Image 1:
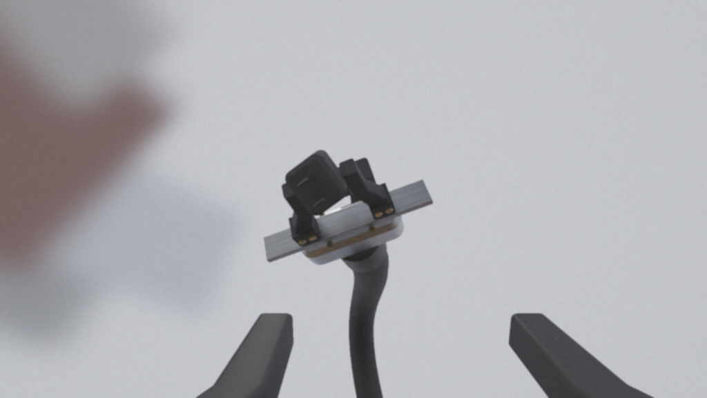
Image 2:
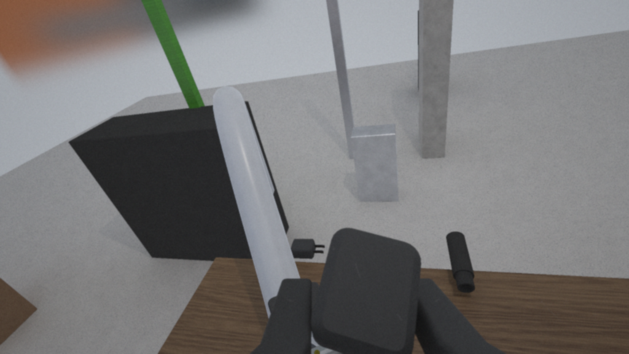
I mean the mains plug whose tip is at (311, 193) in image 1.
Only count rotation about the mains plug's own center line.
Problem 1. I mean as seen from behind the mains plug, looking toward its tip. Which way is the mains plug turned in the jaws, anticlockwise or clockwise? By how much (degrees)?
Clockwise, 16°
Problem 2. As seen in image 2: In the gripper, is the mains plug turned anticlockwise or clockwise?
Clockwise
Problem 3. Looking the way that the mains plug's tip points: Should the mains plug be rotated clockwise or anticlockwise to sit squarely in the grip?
Anticlockwise
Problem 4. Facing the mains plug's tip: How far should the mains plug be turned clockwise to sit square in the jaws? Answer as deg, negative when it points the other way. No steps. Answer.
16
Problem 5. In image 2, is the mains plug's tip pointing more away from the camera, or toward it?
Away
